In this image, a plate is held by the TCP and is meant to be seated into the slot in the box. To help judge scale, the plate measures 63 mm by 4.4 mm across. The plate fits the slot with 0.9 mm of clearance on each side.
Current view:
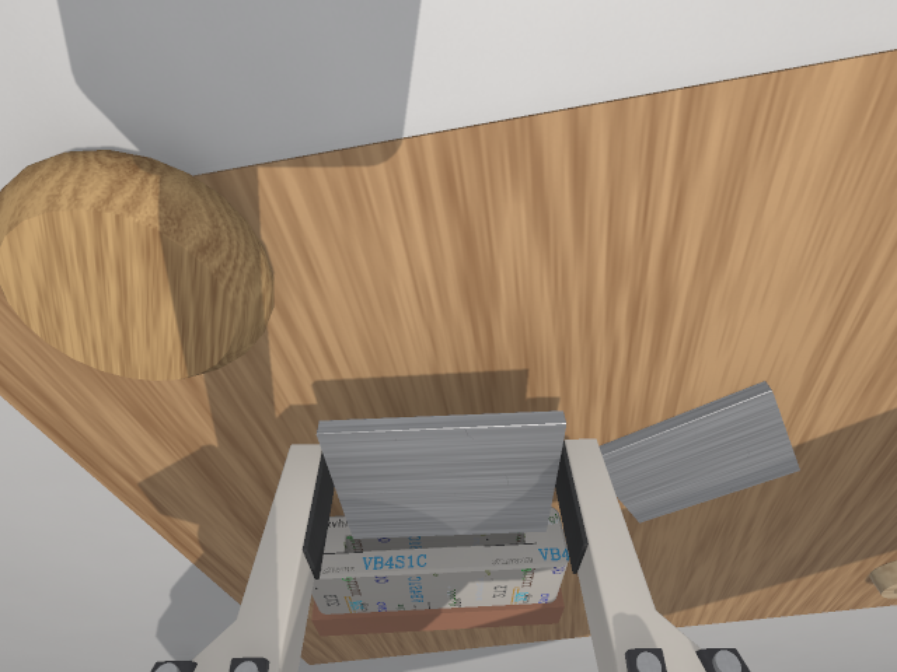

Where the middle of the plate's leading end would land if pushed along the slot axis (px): x=450, y=553
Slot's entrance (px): x=435, y=539
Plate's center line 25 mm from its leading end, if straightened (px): x=448, y=487
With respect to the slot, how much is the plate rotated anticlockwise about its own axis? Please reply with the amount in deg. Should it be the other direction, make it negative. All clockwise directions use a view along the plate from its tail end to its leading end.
-1
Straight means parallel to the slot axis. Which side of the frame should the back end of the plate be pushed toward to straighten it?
Right
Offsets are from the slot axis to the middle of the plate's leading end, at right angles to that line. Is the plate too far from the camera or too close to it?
Too close to the camera, by 5.7 mm.
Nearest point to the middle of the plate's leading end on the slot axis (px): x=433, y=514
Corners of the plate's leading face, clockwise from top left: x=354, y=526, x=544, y=519, x=546, y=531, x=353, y=539
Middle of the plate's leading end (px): x=449, y=529
